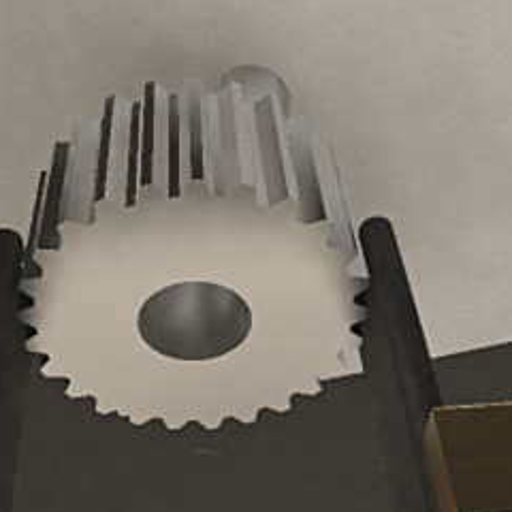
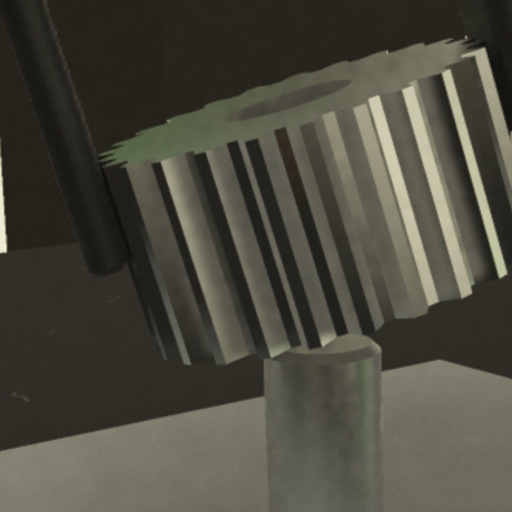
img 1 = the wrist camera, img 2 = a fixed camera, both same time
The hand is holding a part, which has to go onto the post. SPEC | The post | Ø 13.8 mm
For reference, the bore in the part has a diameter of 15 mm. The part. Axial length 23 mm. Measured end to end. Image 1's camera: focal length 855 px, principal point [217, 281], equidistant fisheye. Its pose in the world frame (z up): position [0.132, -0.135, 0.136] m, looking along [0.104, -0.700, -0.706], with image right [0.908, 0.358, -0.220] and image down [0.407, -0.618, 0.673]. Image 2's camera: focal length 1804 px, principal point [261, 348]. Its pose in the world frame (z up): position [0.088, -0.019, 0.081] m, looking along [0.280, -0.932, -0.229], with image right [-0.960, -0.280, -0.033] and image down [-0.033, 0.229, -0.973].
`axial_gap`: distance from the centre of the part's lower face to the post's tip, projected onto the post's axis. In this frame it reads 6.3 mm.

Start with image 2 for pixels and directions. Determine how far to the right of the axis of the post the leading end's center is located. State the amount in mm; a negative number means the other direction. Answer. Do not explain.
2.9

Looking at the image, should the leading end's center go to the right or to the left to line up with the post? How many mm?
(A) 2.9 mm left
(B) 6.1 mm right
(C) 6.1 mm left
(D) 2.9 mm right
A
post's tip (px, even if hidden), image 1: [219, 188]
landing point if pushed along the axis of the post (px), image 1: [200, 187]
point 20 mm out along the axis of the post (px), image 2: [317, 172]
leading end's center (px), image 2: [345, 288]
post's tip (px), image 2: [321, 342]
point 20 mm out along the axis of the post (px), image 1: [187, 275]

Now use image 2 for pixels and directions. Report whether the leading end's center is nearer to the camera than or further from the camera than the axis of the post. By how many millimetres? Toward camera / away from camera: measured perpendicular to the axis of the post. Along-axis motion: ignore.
further, 0.6 mm
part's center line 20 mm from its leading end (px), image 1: [194, 307]
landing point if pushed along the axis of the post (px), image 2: [346, 340]
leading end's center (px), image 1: [190, 212]
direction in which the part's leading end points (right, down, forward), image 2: [0.29, 0.92, 0.24]

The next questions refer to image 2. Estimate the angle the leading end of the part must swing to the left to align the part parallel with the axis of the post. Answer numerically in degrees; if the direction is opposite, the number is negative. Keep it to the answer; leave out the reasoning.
15

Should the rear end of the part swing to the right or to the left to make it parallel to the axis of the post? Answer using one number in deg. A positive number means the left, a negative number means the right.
-15

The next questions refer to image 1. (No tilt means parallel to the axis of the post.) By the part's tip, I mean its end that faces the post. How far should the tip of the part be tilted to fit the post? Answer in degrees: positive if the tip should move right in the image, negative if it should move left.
+15°

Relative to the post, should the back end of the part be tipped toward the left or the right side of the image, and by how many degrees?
Toward the left side, 15 degrees
